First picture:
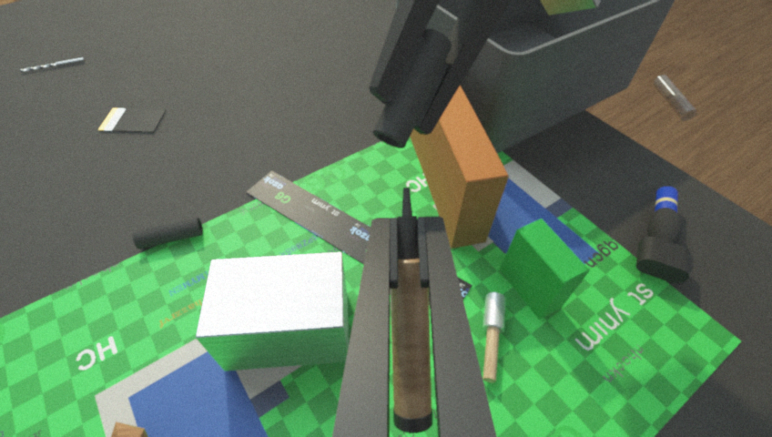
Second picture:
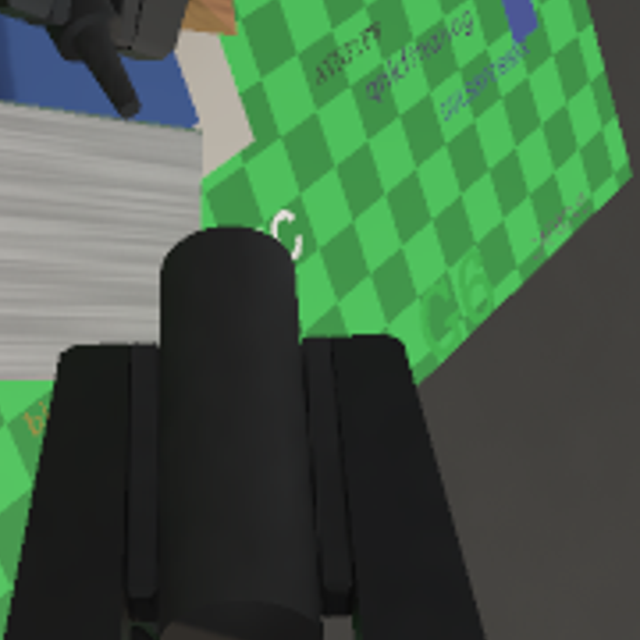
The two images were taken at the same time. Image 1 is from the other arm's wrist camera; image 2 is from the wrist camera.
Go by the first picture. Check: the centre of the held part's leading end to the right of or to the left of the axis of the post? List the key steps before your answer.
Leading end at (388, 140), post at (406, 187)
Gap along the axis ≈ 15.0 mm
Pushed straight on, it lands at (389, 188)
Its miss has a component of 16.5 px to the left
Scale that way ≈ 3.23 px/mm
Offset = 16.5 / 3.23 = 5.1 mm
=> Left
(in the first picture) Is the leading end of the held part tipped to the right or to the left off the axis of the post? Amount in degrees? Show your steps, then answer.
Leading end at (388, 140)
30 mm back along its center line: (427, 56)
If it were straight, that would be at (385, 43)
The difference has a component of 42.4 px to the right
At about 3.19 px/mm, that's 42.4 / 3.19 = 13.3 mm
Its tail end leans asin(13.3 / 30) = 26° that way, so its leading end points to the left
=> 26° left
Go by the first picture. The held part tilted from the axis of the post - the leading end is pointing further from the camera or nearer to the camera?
Nearer
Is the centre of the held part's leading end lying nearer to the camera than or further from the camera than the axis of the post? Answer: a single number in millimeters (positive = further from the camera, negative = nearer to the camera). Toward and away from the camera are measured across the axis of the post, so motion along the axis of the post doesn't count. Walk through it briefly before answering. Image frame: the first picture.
The first picture: leading end at (388, 140), post at (406, 187)
The second picture: leading end at (227, 272), post at (130, 110)
Let g be the gap along the axis, d the offset away from the first picture's camera, and s the offset to the right in the first picture
s ≈ -5.1 mm
In the first picture it looks 14.9 mm out along the axis: 1.0 g - 0.05 d = 14.9
In the second picture it looks 0.5 mm across the axis (right is positive): -0.87 d - 0.49 s = 0.5
Solving: g = 15.0 mm, d = 2.3 mm
=> 2.3
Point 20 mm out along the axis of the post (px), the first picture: (404, 122)
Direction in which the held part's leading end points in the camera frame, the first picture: [-0.42, 0.90, -0.09]
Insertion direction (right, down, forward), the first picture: [0.03, 1.00, 0.02]
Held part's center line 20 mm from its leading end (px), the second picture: (234, 462)
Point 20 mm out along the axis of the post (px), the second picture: (233, 294)
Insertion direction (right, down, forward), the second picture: [-0.40, -0.78, 0.48]
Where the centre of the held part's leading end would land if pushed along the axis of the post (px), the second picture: (153, 139)
